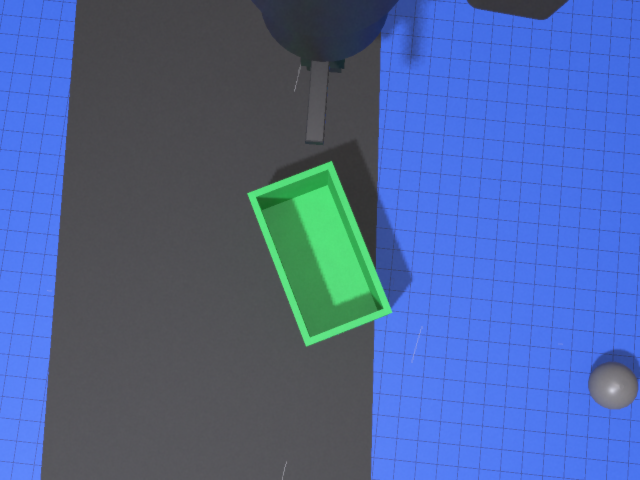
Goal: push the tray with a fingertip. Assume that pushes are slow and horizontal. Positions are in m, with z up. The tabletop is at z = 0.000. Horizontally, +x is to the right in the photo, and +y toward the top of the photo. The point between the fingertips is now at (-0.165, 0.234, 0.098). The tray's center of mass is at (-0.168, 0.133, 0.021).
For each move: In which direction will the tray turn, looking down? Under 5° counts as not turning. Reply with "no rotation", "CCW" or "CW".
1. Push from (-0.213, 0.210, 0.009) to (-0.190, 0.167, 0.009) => no rotation
